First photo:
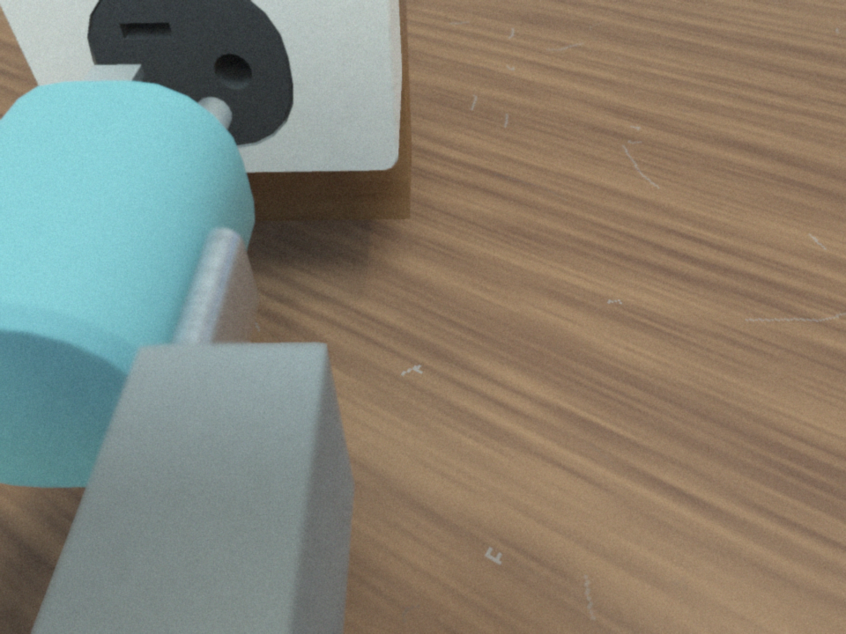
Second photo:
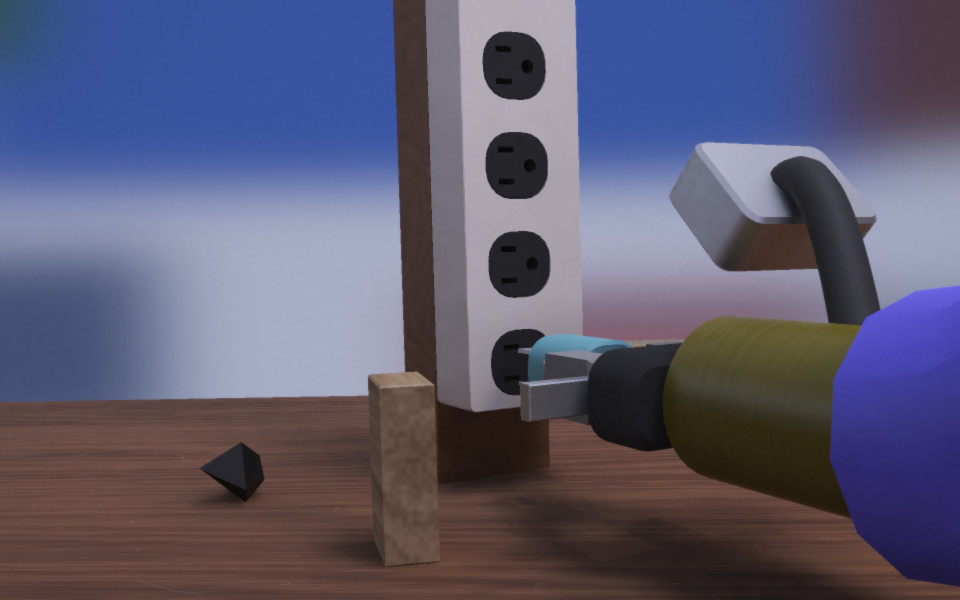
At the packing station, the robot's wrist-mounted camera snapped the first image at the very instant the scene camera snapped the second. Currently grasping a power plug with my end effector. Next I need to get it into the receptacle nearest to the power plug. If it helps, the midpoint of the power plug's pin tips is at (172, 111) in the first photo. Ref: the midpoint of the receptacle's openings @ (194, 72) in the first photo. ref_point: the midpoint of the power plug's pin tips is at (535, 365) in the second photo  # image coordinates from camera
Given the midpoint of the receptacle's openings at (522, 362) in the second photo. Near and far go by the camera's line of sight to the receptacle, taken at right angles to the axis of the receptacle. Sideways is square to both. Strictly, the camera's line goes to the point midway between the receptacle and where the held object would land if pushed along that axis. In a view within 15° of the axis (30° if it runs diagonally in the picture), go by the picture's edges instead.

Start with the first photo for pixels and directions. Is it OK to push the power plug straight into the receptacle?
Yes. It's lined up and straight, so guide it straight in.
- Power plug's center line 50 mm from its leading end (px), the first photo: (24, 410)
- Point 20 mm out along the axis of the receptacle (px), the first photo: (157, 146)
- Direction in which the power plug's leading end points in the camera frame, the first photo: [0.00, -0.73, 0.68]
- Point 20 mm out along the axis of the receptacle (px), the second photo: (548, 366)
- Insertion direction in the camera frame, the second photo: [-0.48, -0.04, 0.88]
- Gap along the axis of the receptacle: 11 mm
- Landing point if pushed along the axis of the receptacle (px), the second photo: (521, 362)
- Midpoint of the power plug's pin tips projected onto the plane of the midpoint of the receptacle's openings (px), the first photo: (191, 73)

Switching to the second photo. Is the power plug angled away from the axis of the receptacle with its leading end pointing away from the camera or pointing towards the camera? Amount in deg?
0°
